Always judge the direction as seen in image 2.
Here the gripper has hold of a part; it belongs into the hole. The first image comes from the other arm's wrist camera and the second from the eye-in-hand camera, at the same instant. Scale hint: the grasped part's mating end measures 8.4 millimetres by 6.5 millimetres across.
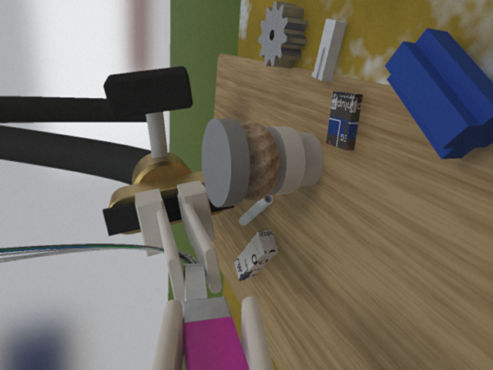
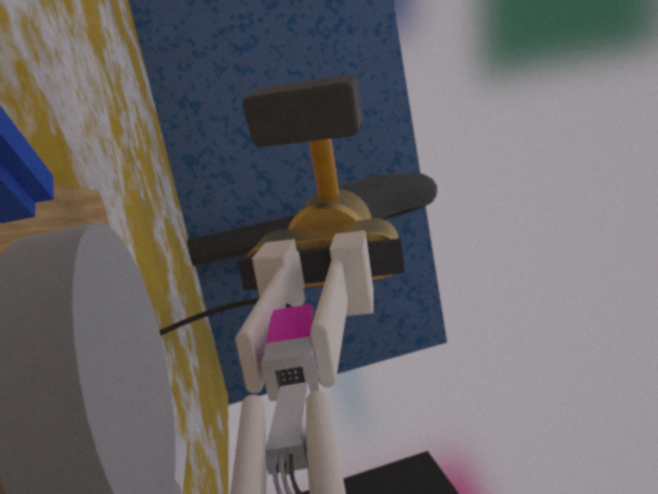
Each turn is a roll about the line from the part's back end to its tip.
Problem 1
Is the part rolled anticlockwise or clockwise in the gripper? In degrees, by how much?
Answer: 12° anticlockwise
